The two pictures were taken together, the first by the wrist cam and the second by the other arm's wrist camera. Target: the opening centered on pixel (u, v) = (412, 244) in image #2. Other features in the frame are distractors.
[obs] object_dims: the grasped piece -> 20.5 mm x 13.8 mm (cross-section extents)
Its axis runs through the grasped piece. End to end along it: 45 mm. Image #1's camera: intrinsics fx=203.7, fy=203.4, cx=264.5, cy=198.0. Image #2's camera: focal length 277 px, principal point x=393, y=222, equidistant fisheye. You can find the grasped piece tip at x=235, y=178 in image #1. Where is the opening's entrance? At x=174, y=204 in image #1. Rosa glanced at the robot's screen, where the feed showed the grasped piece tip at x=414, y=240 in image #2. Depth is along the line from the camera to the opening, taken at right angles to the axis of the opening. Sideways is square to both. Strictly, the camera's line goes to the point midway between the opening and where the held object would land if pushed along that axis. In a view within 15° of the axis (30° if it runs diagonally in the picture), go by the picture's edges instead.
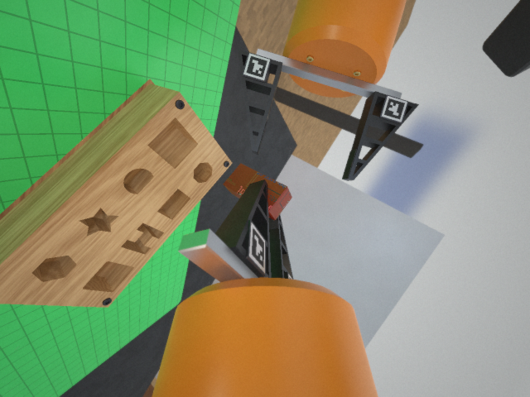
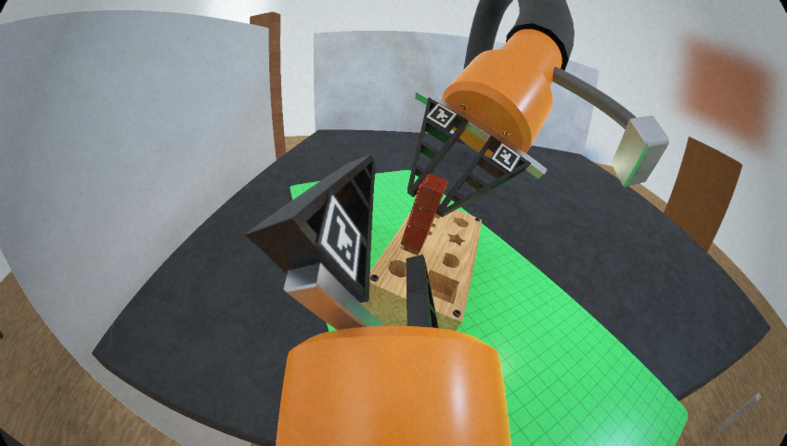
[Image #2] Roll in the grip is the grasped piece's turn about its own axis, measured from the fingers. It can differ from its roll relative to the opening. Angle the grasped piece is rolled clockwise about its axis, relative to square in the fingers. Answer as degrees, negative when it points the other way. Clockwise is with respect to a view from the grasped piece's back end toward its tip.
-8

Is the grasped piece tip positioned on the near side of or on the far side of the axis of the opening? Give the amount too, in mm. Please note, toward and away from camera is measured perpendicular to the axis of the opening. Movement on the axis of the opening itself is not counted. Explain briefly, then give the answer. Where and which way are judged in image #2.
Image #2: tip at x=414, y=240, opening at x=412, y=244
Image #1: tip at x=235, y=178, opening at x=174, y=204
Let g be the gap along the axis, d the offset away from image #2's camera, and s the offset to the right in image #2
s ≈ 0.1 mm
In image #2 it looks 3.0 mm out along the axis: 0.8 g + 0.6 d = 3.0
In image #1 it looks -43.4 mm across the axis (down is positive): 0.98 d + 0.21 s = -43.4
Solving: g = 37.0 mm, d = -44.3 mm
Final answer: 44.3 mm to the near side
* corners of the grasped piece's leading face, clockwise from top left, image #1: x=239, y=164, x=246, y=173, x=231, y=192, x=223, y=183
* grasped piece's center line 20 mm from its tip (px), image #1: x=253, y=188
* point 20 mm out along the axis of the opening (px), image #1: x=187, y=215
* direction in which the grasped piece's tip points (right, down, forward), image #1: [-0.73, -0.42, 0.53]
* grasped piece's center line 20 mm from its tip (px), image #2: x=422, y=216
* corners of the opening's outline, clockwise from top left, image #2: x=408, y=234, x=424, y=241, x=417, y=255, x=399, y=248
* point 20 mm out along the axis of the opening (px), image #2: x=419, y=226
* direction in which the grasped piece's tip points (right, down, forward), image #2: [-0.23, 0.80, 0.56]
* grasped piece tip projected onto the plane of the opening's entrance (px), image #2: x=400, y=277
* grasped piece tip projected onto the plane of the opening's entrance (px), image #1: x=207, y=162
